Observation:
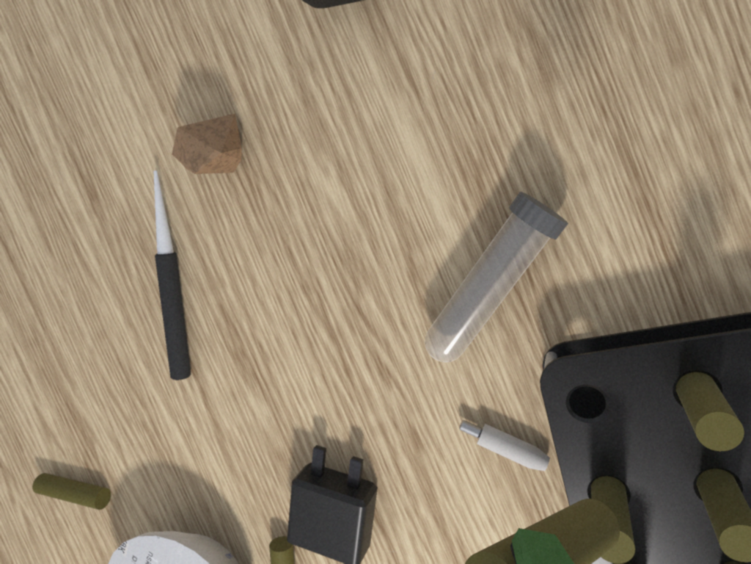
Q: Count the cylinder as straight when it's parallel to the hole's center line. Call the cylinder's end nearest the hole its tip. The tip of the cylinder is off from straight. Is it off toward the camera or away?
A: away
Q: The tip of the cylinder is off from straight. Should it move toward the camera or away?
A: toward
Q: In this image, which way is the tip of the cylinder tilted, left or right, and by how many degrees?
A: Right, 21 degrees
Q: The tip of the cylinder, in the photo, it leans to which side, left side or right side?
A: right
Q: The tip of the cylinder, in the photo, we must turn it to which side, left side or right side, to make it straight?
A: left
